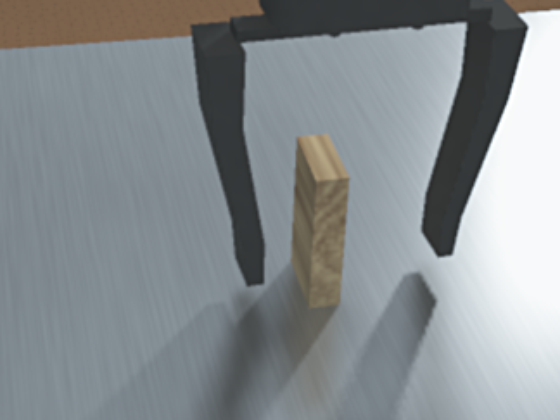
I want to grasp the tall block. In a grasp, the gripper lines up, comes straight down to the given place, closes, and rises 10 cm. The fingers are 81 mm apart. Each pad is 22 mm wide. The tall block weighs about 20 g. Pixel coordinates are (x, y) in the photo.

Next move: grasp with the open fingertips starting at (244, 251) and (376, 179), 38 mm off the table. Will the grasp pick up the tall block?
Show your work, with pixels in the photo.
Way in: clear.
The fingers overlap it by 29 mm from their tips.
Width at the pads: 27 mm
Once gripped, the pads press on it head-on.
Weight: about 20 g
Center of mass: (318, 221), 2 mm horizontally from the middle of where it's gripped
The pads can hold that.
Answer: Yes.
